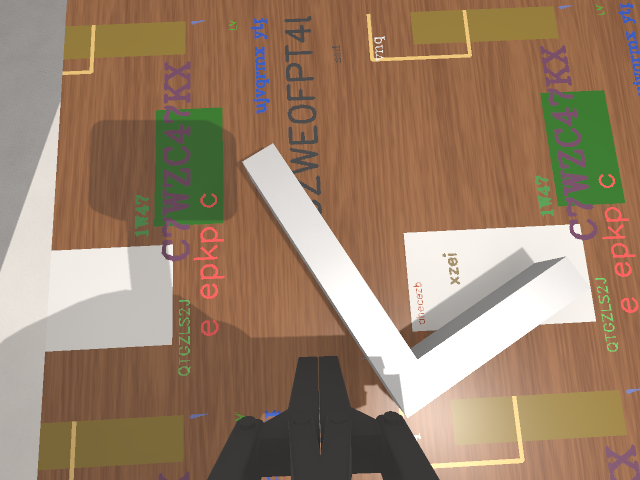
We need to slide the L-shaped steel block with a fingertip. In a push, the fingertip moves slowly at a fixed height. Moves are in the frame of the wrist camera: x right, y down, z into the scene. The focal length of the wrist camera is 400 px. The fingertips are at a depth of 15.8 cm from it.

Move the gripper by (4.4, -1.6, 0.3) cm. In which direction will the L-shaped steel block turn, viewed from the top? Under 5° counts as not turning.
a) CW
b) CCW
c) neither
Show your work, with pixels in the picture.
The push goes from (318, 370) to (426, 329).
In the picture, it goes mostly right.
The center of mass is at (394, 292).
The push's line passes below the center of mass.
Pushing right, below the center of mass, turns it counterclockwise.
Answer: b
